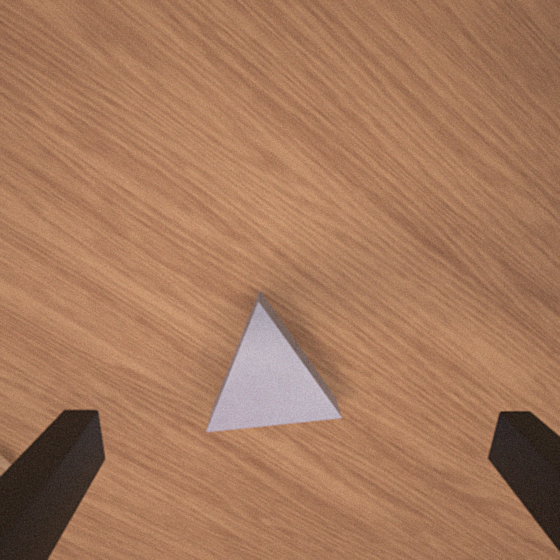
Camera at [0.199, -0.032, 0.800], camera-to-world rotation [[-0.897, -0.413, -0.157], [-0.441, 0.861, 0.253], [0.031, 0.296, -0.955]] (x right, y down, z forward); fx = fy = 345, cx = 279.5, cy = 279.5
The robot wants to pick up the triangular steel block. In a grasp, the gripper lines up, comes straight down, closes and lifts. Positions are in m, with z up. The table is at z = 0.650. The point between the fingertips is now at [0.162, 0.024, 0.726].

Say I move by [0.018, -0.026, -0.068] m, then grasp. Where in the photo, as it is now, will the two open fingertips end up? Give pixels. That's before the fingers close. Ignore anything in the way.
[153, 256] and [397, 260]

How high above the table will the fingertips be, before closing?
0.007 m

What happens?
The fingers miss it, and close on air.

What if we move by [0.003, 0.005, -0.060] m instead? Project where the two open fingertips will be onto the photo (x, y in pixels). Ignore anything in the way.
[155, 339] and [395, 342]

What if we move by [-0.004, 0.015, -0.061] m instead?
[163, 363] and [395, 365]

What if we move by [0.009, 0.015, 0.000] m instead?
[53, 465] and [436, 464]
